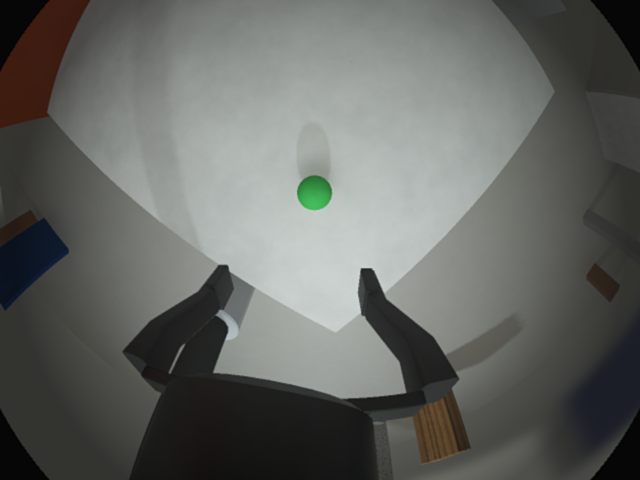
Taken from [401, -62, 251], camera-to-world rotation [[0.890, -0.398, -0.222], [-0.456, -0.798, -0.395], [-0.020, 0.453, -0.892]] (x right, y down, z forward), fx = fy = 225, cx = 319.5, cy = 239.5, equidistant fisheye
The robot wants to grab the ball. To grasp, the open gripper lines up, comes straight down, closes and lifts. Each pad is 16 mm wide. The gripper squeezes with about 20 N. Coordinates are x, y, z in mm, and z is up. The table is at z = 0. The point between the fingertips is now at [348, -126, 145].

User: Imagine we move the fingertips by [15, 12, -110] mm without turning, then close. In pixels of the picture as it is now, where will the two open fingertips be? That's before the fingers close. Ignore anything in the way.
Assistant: [275, 198] and [352, 198]

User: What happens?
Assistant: It slips out as the fingers close.

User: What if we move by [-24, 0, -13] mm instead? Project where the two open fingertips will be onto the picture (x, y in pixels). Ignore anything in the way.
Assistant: [214, 277] and [323, 281]

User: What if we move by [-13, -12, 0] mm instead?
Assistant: [228, 296] and [346, 301]

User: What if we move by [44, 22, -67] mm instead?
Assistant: [289, 186] and [387, 188]

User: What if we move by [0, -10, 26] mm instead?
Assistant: [227, 317] and [371, 323]

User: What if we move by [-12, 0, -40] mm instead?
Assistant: [238, 252] and [337, 254]

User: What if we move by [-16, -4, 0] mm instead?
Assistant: [218, 289] and [336, 295]

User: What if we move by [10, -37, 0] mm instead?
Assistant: [276, 312] and [391, 312]

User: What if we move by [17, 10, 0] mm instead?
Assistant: [243, 255] and [380, 257]
